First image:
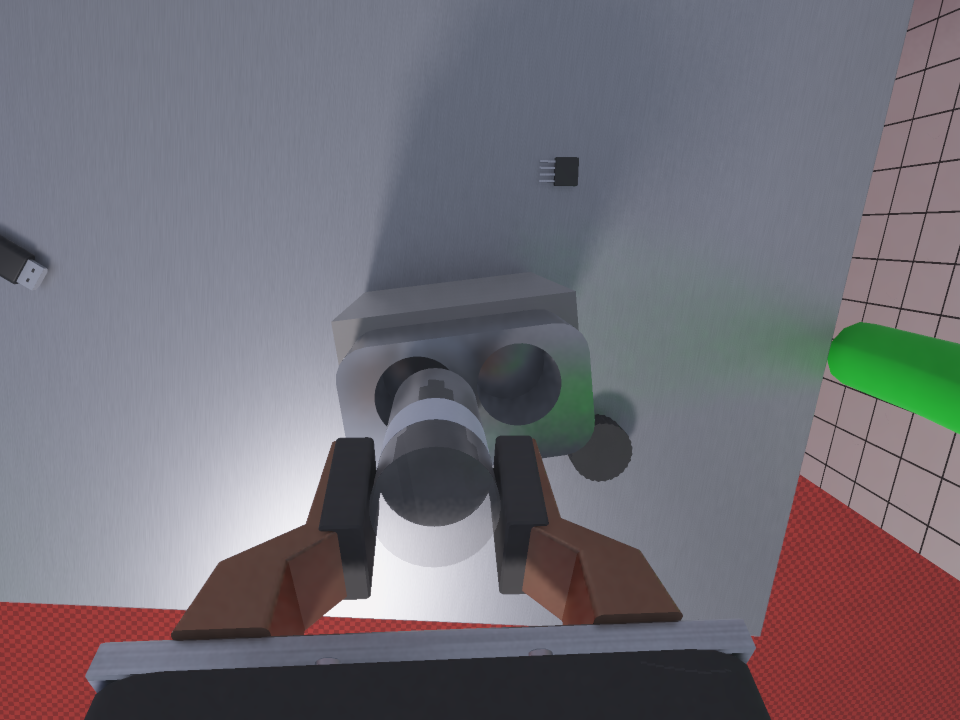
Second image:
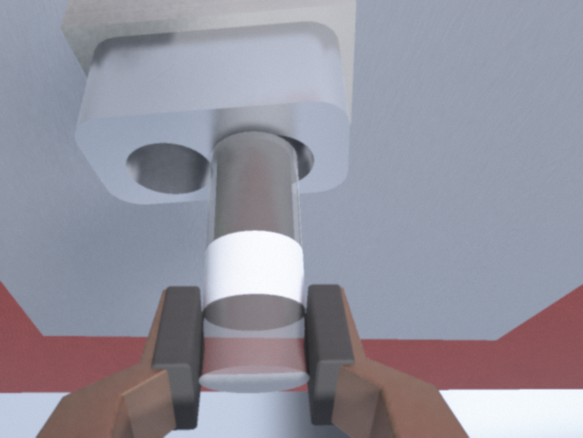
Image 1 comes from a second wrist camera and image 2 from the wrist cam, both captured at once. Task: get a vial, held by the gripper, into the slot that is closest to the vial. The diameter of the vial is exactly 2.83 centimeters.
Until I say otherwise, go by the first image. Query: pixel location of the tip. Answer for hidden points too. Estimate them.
(435, 408)
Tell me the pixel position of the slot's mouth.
(417, 398)
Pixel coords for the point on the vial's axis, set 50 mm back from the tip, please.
(435, 467)
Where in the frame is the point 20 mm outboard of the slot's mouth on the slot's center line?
(415, 417)
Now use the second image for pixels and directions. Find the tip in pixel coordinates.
(254, 157)
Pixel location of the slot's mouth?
(271, 162)
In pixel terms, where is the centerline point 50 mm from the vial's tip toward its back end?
(254, 299)
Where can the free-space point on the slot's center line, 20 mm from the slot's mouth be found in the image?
(272, 213)
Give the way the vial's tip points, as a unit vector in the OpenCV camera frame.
[-0.04, -0.85, 0.52]
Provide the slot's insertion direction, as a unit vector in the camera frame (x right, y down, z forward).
[-0.04, -0.85, 0.52]
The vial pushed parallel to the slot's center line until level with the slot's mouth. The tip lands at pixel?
(254, 156)
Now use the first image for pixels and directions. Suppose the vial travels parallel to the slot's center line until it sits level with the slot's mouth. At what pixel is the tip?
(435, 407)
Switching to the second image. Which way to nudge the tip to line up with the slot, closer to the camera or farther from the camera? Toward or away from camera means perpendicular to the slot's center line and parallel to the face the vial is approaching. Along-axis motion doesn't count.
Farther
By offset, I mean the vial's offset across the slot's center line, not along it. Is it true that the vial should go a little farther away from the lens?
Yes
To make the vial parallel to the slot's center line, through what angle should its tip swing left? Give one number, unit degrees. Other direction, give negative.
0
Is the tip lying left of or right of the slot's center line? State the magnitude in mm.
Left, 5.8 mm
